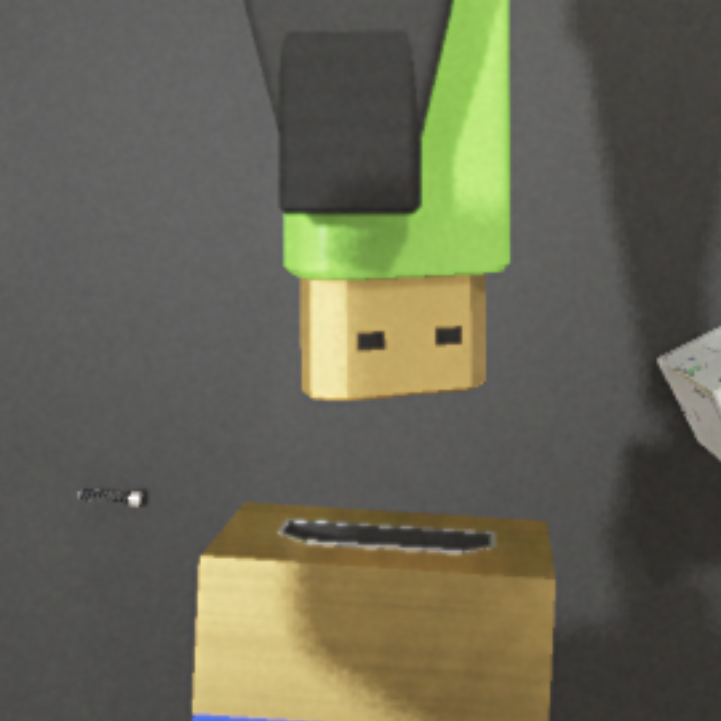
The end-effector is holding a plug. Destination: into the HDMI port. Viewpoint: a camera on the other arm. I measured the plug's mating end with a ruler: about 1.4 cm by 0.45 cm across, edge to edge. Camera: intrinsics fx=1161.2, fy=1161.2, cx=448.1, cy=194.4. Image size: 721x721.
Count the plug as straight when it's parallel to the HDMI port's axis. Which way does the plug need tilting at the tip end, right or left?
Left
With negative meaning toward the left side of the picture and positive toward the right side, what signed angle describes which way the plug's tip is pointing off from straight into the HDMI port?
+3°
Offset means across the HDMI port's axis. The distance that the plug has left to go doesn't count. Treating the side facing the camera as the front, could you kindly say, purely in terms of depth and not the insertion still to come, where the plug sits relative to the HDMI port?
Behind it
